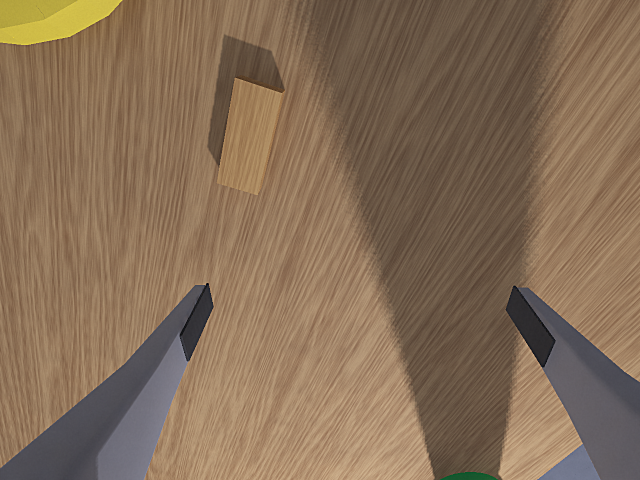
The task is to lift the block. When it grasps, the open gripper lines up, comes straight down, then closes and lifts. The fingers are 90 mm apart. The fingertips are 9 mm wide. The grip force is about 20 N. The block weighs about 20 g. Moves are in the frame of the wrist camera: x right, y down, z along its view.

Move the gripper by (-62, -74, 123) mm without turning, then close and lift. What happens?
The fingers miss it, and close on air.
